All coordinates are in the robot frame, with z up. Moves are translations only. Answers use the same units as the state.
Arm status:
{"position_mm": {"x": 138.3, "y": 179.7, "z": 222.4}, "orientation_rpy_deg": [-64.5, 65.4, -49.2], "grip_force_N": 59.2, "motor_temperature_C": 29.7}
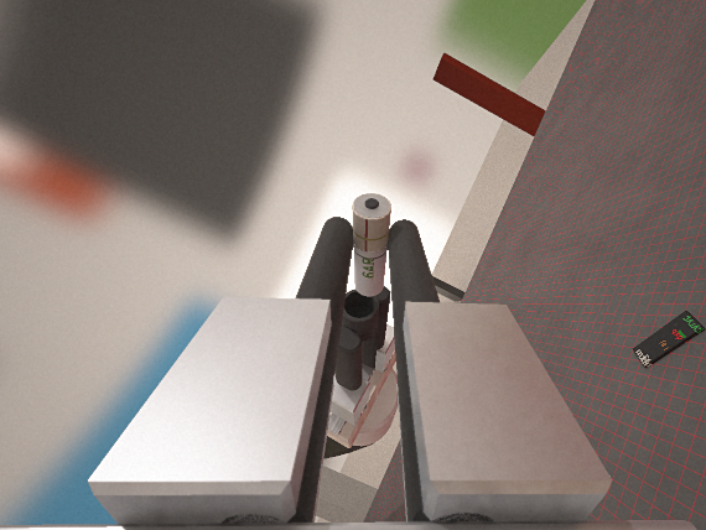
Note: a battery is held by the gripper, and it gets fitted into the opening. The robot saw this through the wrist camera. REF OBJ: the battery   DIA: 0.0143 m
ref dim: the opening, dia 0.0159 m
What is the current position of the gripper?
{"x": 138.3, "y": 179.7, "z": 222.4}

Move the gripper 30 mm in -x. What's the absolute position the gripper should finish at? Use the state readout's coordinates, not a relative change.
{"x": 108.3, "y": 179.7, "z": 222.4}
